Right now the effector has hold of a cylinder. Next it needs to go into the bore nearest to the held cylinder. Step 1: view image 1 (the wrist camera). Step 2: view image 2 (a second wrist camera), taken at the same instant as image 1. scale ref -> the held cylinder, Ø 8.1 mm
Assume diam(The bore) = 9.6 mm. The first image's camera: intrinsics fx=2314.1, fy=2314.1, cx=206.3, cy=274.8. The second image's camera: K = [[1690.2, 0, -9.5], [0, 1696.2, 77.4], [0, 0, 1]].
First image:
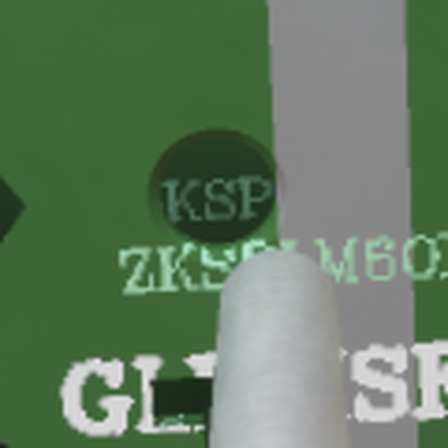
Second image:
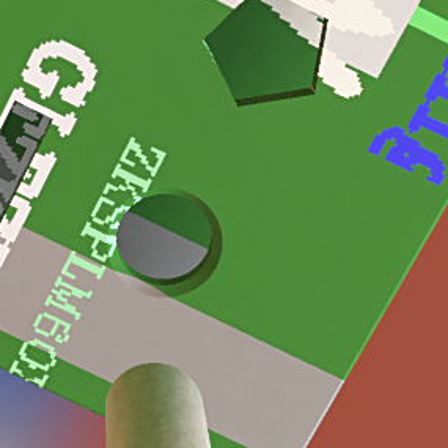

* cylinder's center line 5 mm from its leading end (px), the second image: (156, 434)
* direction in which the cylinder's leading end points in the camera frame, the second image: [0.05, -0.23, 0.97]
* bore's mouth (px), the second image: (164, 243)
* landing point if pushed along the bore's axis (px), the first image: (270, 194)
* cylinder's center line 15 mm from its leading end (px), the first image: (278, 376)
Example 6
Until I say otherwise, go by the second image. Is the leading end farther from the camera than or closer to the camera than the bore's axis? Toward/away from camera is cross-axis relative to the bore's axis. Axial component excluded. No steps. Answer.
farther
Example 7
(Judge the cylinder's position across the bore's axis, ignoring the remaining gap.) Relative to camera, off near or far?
Far
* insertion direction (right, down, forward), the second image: [0.06, -0.24, 0.97]
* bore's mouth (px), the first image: (217, 197)
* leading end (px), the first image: (278, 305)
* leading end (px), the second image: (153, 408)
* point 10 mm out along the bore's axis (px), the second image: (168, 278)
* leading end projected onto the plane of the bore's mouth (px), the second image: (144, 279)
